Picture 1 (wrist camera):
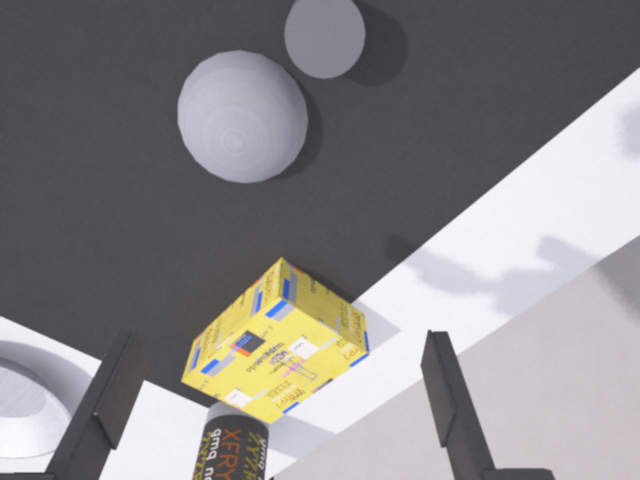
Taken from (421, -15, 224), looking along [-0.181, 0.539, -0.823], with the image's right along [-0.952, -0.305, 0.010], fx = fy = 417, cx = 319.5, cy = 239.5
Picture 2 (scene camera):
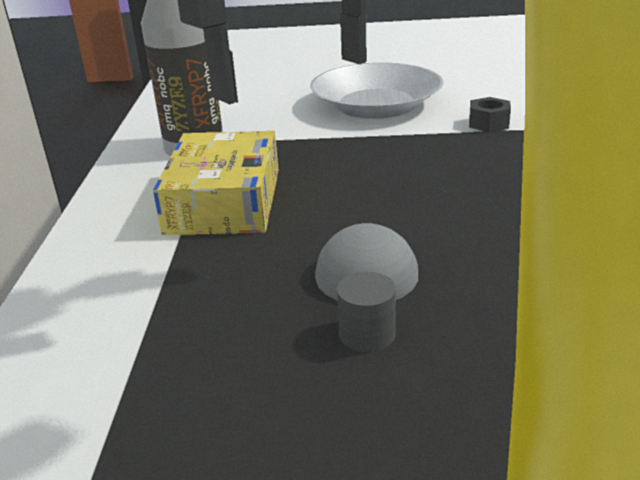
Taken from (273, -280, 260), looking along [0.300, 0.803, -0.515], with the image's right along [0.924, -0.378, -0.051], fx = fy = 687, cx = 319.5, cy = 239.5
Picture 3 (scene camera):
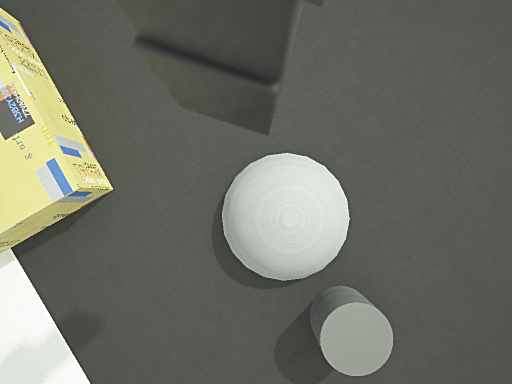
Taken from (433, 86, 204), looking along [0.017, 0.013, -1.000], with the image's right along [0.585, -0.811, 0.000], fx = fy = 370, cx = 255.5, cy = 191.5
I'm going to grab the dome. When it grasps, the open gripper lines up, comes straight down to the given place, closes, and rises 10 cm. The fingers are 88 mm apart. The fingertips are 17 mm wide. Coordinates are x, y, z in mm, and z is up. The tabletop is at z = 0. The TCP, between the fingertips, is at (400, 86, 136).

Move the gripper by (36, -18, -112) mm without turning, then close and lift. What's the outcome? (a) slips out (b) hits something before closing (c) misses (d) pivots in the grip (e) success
a
